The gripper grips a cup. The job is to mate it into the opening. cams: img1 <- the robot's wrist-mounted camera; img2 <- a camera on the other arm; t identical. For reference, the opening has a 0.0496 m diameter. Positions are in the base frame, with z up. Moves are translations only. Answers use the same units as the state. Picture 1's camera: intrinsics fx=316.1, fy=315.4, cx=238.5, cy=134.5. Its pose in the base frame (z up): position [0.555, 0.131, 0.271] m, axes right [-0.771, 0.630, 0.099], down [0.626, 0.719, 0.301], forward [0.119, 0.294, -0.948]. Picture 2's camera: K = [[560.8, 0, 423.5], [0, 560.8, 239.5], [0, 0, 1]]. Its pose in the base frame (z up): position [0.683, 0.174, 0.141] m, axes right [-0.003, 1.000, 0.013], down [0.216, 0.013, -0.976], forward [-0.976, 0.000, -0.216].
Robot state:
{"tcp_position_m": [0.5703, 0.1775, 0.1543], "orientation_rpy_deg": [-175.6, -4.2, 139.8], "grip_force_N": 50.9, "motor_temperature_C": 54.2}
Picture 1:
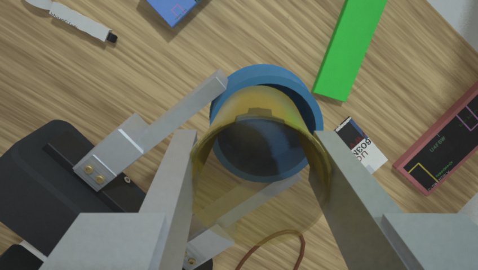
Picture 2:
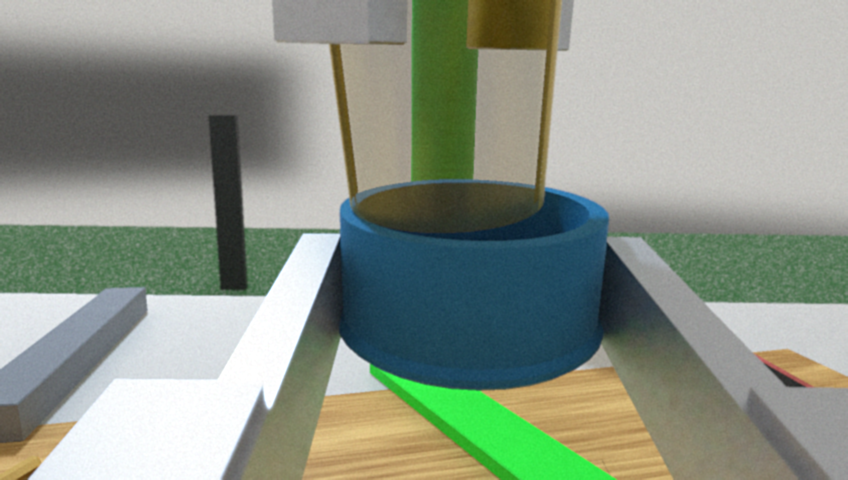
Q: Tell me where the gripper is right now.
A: [0.5703, 0.1775, 0.1543]
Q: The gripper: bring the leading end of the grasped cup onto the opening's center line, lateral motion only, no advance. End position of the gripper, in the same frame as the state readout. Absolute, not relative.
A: [0.5694, 0.1832, 0.1544]
